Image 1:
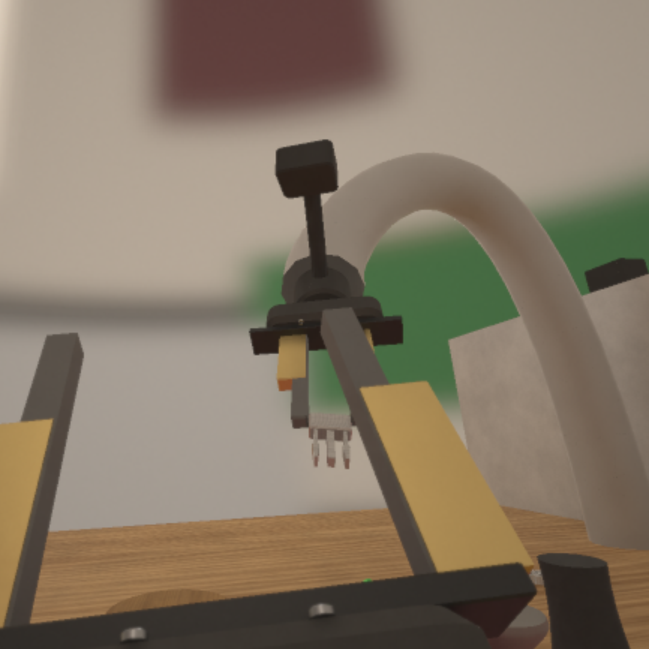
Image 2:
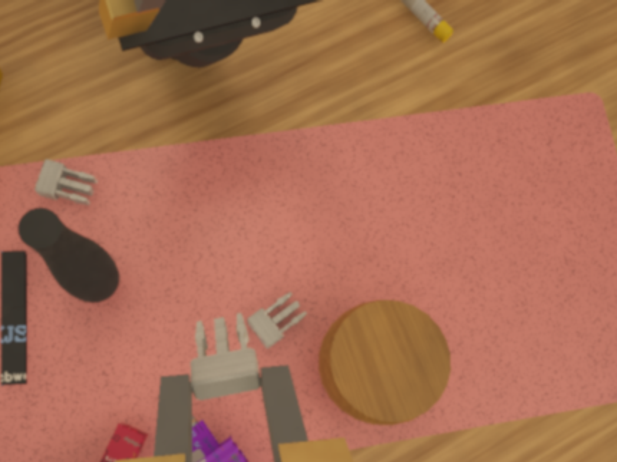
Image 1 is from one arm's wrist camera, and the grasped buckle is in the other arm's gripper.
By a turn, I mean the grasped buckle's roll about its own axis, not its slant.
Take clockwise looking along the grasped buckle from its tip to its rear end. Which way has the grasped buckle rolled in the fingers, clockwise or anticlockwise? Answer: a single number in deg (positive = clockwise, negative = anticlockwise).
8

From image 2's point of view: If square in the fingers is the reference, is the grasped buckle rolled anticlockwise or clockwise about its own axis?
Anticlockwise

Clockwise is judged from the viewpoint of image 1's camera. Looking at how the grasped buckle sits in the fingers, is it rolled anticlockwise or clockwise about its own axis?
Clockwise
